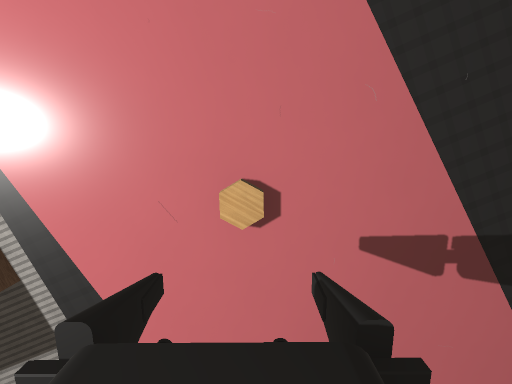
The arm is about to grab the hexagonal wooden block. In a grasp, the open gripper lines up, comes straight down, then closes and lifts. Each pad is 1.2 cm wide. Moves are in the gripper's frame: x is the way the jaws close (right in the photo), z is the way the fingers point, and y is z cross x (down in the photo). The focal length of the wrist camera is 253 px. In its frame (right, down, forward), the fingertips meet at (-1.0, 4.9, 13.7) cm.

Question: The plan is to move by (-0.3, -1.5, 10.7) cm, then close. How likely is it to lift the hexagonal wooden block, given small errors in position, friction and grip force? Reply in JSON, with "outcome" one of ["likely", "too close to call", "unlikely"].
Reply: {"outcome": "too close to call"}

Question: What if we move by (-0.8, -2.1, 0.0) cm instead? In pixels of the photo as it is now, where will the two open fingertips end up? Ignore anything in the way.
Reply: (146, 246) and (298, 245)

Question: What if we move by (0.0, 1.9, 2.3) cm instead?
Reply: (178, 291) and (302, 291)

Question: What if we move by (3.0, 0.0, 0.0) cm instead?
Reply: (219, 282) and (367, 281)

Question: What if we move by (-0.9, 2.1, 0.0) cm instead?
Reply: (150, 318) and (294, 317)

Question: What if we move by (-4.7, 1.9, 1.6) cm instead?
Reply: (99, 298) and (229, 297)

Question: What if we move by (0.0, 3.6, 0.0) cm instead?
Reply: (168, 341) and (309, 340)

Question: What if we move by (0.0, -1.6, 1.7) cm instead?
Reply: (171, 243) and (306, 242)

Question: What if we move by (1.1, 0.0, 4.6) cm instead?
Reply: (201, 249) and (312, 248)
